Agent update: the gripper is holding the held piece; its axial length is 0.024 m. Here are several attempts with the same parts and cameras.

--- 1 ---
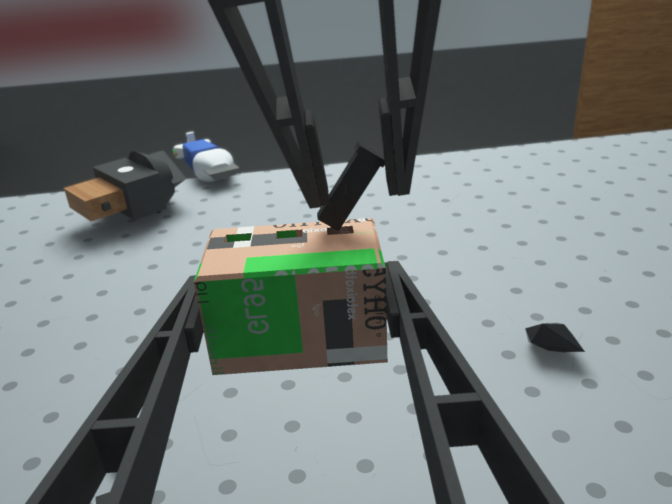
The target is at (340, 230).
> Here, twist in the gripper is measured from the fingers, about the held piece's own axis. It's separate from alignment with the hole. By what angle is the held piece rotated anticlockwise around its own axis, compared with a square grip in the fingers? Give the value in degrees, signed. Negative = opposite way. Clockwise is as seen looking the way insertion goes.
3.6
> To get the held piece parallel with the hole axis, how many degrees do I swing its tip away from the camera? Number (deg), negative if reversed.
3.9
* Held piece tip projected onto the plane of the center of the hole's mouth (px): (327, 229)

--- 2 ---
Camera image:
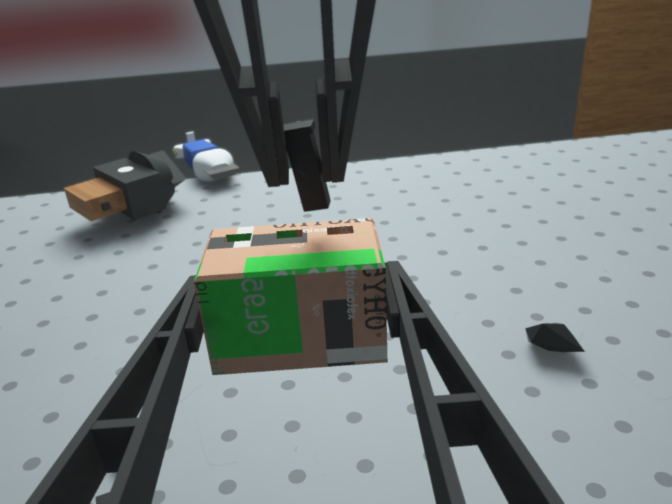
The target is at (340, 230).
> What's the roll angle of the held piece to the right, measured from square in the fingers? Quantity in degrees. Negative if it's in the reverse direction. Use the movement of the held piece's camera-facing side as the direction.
-10.3
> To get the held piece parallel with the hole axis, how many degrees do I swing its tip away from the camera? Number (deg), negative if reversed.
-2.6
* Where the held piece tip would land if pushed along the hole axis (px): (319, 231)

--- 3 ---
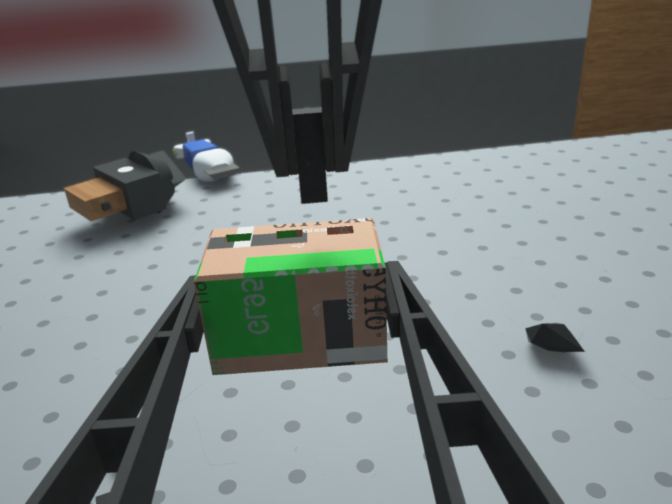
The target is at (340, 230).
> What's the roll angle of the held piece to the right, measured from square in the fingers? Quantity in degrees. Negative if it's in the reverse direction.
0.0
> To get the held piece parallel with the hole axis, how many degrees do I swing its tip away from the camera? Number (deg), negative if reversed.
0.0
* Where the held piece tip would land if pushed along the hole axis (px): (317, 240)
